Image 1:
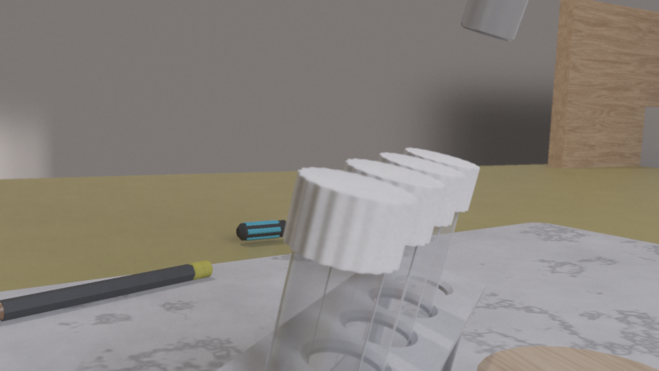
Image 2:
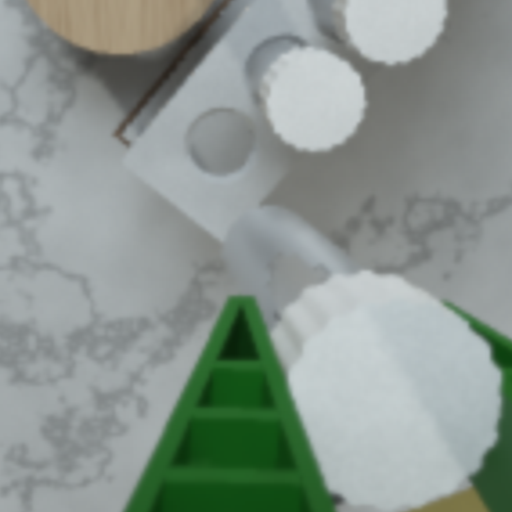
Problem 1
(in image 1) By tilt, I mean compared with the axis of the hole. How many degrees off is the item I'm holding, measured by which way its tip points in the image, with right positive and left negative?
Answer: -4.1°

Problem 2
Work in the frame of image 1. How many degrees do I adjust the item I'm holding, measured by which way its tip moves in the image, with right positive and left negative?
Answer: 4.1°

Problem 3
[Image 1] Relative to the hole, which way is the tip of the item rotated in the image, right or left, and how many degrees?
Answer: Left, 4.1 degrees

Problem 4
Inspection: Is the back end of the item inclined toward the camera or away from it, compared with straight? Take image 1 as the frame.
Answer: The back end is inclined 7.1° toward the camera.

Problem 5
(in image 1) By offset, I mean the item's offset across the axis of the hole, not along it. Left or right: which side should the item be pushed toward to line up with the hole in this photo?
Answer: right

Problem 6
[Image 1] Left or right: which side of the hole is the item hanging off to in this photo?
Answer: left

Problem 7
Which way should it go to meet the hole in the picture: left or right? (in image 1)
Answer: Right
